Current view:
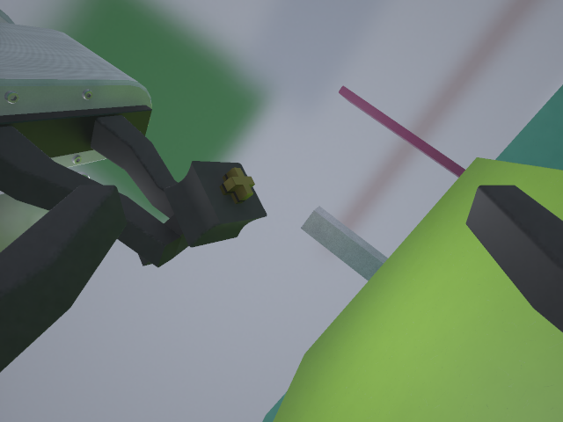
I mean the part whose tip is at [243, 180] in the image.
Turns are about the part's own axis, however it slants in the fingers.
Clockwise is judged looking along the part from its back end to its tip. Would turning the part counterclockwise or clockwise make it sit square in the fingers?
Clockwise
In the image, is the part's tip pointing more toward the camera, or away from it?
Toward
